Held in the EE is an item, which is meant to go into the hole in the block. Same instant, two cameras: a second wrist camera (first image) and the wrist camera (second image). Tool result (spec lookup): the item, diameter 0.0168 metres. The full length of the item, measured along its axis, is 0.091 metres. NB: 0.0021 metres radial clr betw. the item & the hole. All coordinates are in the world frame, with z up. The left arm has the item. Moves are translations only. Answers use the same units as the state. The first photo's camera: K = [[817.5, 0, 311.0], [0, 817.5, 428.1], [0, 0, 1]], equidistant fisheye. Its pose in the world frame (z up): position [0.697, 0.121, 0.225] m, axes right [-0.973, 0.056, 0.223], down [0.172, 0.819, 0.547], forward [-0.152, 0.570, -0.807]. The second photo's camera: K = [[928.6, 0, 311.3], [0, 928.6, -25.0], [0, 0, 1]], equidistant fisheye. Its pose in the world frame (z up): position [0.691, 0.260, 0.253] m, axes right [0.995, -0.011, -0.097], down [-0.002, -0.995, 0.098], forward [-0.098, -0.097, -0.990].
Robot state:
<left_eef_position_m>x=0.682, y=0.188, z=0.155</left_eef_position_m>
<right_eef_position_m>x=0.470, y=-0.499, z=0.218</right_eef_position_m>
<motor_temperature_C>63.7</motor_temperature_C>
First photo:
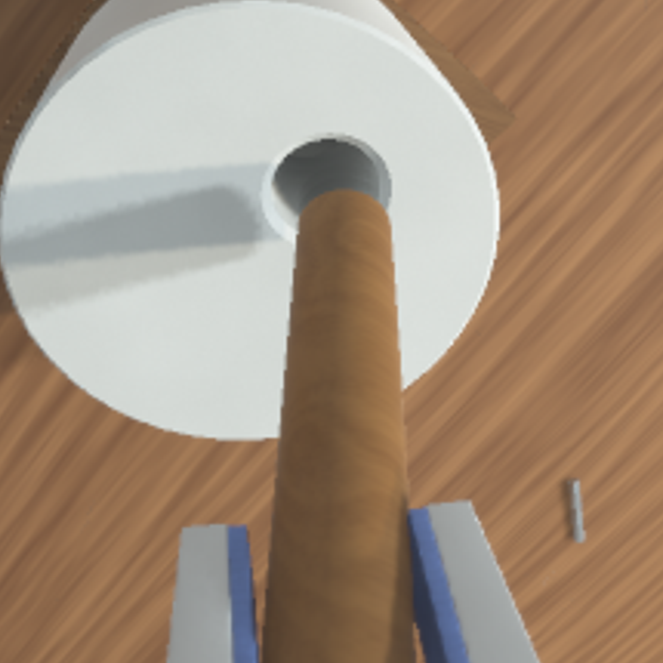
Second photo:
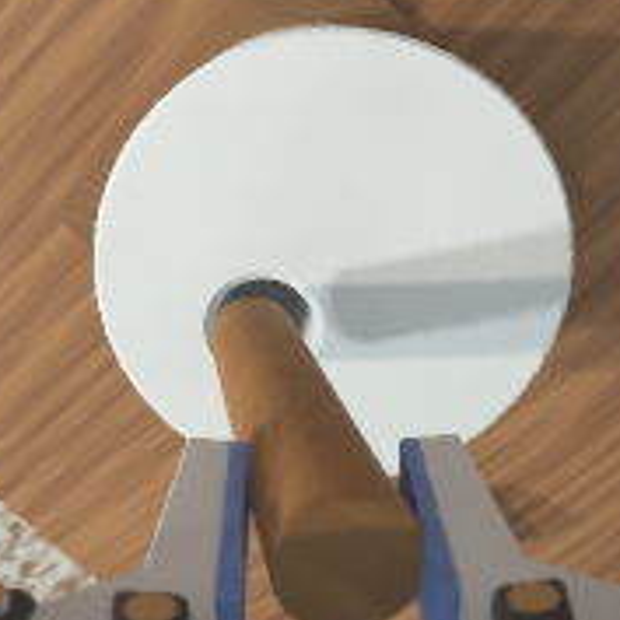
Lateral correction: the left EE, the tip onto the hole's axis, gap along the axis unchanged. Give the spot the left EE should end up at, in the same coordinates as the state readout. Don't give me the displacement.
x=0.684, y=0.186, z=0.155
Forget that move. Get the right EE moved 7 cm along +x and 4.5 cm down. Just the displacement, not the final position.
x=0.070, y=0.000, z=-0.045
